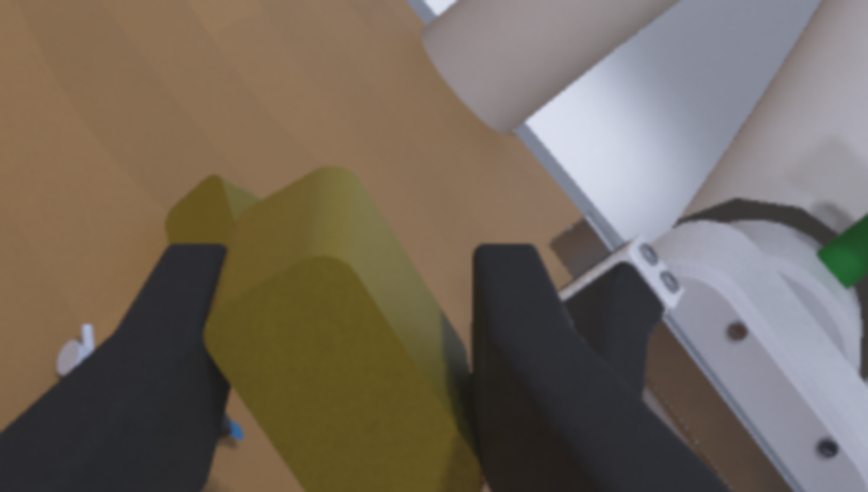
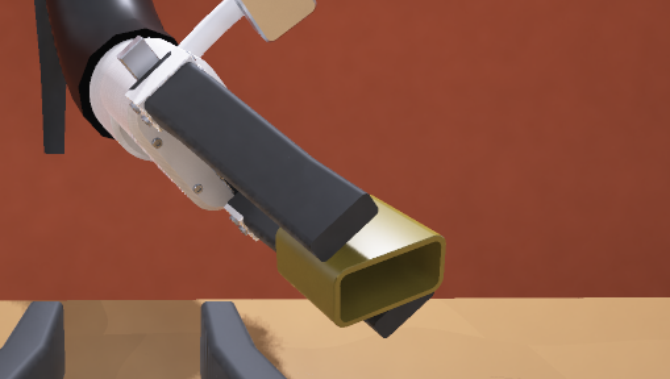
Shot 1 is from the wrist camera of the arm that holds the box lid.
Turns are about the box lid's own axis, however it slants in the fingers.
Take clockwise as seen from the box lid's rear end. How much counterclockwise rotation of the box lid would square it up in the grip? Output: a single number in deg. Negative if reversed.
-31
